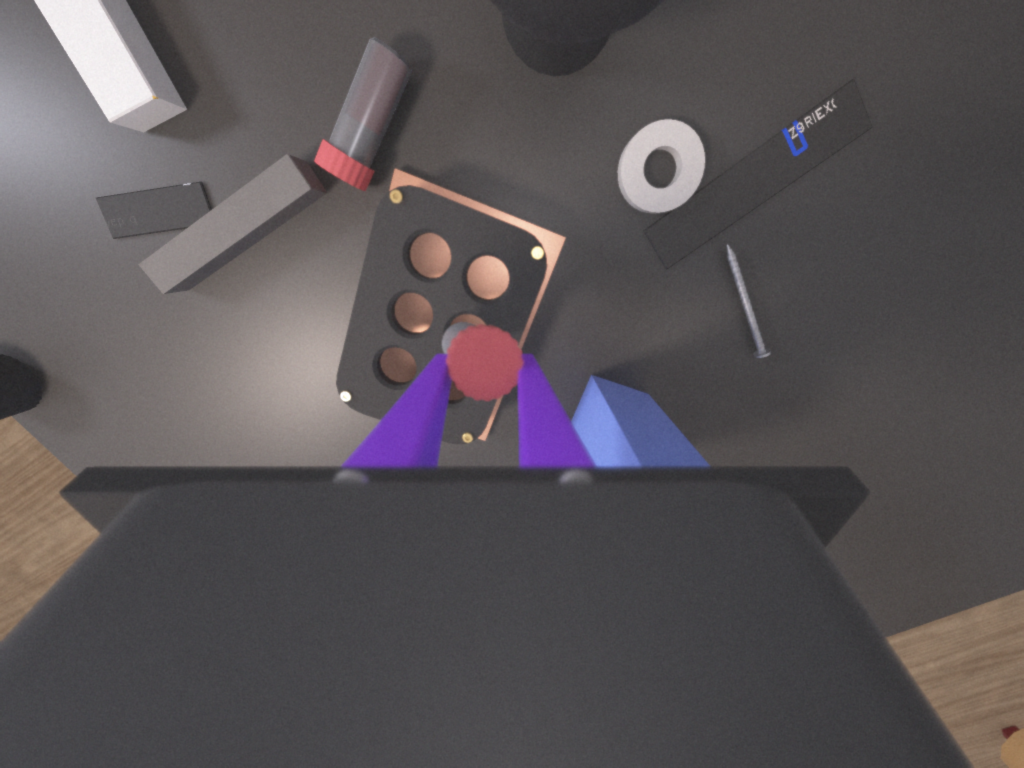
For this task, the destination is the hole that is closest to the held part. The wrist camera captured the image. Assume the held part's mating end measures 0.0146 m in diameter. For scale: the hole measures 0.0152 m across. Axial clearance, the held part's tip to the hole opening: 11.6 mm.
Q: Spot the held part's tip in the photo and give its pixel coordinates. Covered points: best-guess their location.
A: (463, 343)
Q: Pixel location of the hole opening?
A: (467, 335)
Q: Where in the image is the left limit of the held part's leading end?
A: (444, 343)
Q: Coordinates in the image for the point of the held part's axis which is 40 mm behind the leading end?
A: (485, 362)
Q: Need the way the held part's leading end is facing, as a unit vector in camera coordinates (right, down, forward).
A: [-0.25, -0.22, 0.94]
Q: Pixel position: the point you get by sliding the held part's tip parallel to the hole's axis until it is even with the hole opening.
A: (467, 335)
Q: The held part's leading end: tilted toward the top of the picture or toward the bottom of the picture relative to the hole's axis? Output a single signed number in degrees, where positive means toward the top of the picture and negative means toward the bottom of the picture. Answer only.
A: -6
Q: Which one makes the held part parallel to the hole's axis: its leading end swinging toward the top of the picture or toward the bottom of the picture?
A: Up
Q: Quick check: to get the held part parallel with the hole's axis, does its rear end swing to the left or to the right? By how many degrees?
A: Left, 16 deg
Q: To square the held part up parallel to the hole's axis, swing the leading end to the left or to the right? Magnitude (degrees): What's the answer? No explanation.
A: Right, 16 deg
